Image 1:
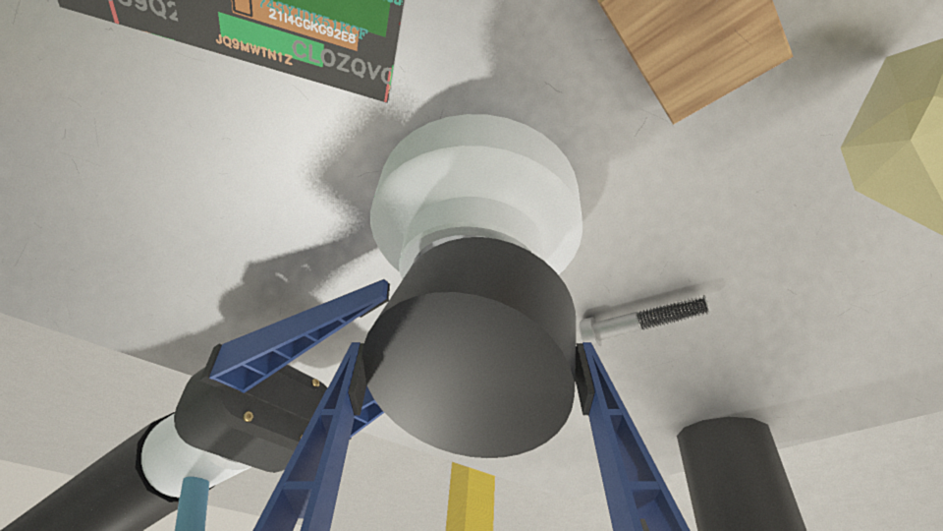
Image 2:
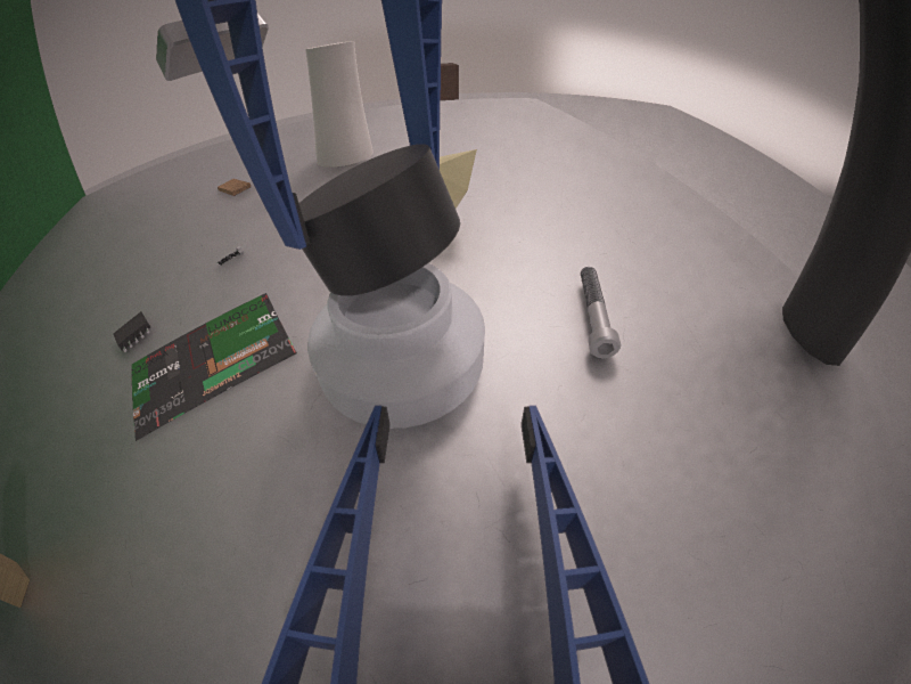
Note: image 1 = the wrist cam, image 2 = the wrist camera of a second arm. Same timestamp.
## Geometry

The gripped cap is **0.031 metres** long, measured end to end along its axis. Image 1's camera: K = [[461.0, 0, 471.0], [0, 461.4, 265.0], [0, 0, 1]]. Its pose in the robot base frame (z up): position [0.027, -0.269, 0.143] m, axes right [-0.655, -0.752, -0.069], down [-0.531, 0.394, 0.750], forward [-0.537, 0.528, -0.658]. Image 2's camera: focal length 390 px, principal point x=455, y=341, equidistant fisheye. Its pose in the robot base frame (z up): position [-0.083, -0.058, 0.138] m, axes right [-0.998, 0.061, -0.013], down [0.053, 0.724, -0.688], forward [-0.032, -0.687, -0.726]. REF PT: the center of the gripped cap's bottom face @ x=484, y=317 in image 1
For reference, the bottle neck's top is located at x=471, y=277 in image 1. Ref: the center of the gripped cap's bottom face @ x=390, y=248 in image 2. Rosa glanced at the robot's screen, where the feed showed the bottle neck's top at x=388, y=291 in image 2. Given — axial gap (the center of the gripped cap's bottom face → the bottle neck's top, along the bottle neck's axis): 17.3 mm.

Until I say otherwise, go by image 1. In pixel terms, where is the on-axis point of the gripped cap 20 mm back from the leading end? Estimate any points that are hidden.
x=472, y=357

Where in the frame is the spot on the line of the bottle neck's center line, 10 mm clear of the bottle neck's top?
x=469, y=300

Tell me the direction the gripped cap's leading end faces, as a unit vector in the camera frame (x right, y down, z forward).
[0.21, -0.48, 0.85]

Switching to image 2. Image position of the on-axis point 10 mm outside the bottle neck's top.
x=385, y=271

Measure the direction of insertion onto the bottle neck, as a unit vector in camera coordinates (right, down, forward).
[0.01, 0.69, 0.73]

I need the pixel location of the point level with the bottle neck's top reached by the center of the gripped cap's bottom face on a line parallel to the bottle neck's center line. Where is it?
x=395, y=283

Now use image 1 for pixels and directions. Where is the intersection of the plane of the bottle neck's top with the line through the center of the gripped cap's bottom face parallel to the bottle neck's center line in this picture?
x=487, y=276

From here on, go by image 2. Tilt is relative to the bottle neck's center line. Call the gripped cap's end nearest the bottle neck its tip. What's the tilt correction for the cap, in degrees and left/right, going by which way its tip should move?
18.4° left

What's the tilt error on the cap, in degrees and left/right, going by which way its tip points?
18.4° right

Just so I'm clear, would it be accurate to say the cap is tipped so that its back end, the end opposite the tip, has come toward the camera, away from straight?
No

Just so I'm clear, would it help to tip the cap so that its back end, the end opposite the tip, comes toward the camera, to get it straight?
Yes

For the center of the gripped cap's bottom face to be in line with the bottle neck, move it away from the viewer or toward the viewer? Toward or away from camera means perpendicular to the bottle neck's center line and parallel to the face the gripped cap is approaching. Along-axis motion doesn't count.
toward

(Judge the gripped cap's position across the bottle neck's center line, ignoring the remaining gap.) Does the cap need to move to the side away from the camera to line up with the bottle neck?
No
